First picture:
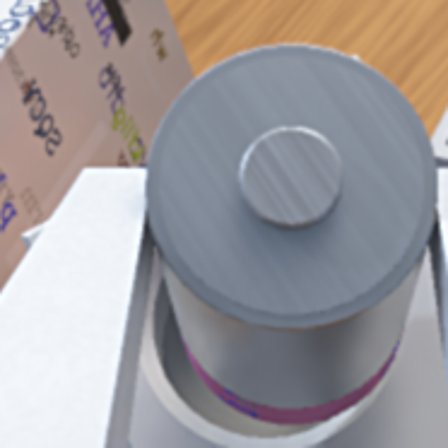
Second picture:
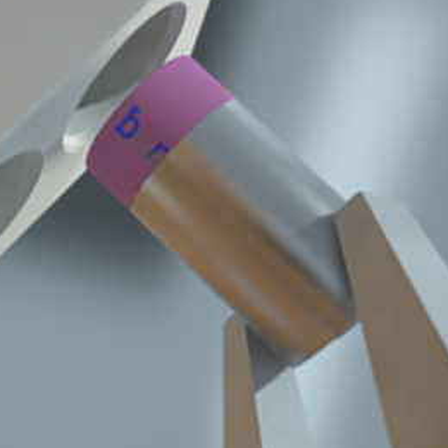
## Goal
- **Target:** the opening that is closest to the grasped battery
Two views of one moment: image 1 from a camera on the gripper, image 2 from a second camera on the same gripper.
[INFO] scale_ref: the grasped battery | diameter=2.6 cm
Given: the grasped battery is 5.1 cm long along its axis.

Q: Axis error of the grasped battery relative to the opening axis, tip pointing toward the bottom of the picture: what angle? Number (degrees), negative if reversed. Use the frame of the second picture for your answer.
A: -3

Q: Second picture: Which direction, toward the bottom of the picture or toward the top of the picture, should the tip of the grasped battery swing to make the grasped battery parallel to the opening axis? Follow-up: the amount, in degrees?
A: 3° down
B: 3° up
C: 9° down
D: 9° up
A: A

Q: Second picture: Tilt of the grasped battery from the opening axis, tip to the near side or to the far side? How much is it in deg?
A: 2° to the far side

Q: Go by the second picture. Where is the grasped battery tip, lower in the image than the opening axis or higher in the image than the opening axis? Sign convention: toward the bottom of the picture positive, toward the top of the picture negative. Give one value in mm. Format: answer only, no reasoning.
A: 3.0

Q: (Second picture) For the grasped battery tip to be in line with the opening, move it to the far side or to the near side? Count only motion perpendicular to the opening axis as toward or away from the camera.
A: near side

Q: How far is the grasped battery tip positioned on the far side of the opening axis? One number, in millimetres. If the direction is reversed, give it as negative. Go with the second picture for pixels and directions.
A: 0.9
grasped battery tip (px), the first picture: [291, 309]
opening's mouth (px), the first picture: [267, 313]
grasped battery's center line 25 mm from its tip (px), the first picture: [291, 253]
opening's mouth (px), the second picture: [125, 80]
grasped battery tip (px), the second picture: [136, 113]
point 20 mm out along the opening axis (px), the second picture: [212, 154]
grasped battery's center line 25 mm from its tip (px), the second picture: [240, 211]
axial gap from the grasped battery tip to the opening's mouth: 5.0 mm
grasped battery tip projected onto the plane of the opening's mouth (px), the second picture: [115, 95]
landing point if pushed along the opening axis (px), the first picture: [292, 321]

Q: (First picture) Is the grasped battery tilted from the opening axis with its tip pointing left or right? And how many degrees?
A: 1° left
